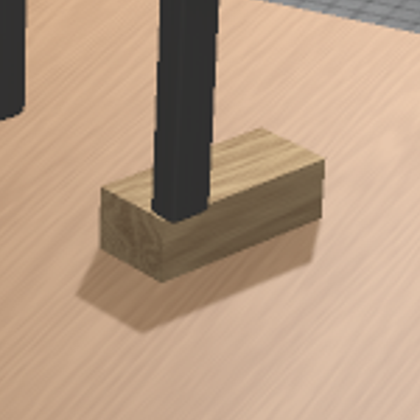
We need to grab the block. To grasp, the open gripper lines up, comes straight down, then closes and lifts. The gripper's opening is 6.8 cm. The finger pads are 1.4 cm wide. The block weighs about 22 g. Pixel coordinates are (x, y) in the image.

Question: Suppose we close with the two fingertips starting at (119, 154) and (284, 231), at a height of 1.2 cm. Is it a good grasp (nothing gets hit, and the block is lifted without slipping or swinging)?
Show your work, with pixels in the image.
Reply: Way in: clear.
The fingers overlap it by 0.9 cm from their tips.
Width at the pads: 2.7 cm
Once gripped, the pads press on it head-on.
Weight: about 22 g
Center of mass: (213, 202), 0.0 cm horizontally from the middle of where it's gripped
The pads can hold that.
Answer: Yes
